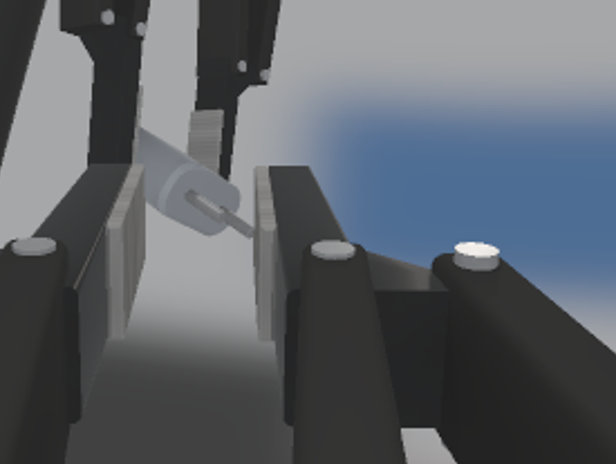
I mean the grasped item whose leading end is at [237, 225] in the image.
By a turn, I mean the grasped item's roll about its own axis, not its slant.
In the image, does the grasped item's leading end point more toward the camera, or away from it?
Toward
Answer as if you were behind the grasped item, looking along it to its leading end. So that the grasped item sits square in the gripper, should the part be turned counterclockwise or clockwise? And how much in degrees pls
11.6 degrees clockwise
